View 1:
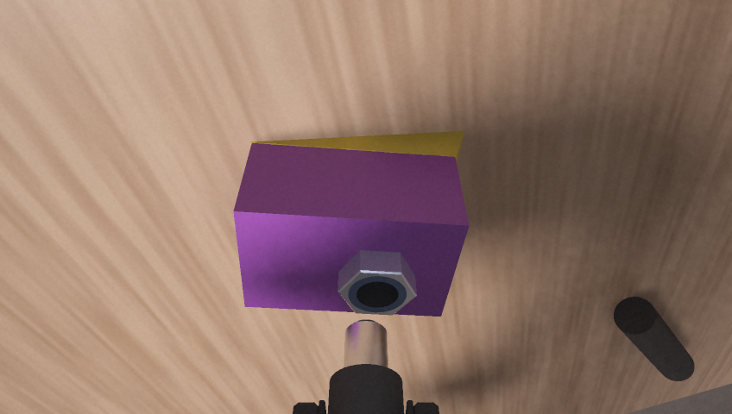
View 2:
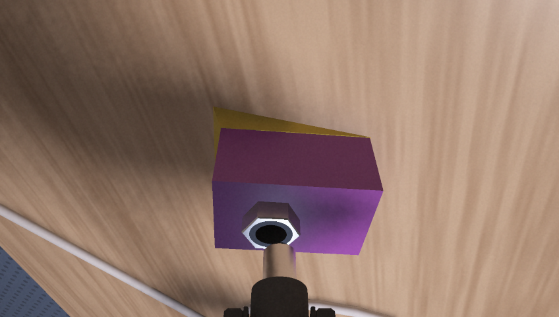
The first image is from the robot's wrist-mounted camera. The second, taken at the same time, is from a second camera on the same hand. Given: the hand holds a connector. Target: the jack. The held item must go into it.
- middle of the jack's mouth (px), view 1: (377, 294)
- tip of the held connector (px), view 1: (365, 327)
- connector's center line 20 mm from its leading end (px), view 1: (365, 410)
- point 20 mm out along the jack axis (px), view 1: (378, 370)
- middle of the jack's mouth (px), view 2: (270, 234)
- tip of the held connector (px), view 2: (279, 248)
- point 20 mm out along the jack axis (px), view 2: (269, 291)
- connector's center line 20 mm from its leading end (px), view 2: (279, 311)
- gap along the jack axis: 7.4 mm
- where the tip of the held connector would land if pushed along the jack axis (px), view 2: (279, 229)
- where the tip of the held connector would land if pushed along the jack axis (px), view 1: (365, 302)

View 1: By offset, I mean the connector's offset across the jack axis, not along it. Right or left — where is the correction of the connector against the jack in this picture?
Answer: Right

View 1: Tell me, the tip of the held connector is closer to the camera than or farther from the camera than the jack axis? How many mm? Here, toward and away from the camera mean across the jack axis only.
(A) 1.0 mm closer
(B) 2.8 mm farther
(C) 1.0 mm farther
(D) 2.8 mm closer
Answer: B

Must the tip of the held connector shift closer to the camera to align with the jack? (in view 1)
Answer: yes
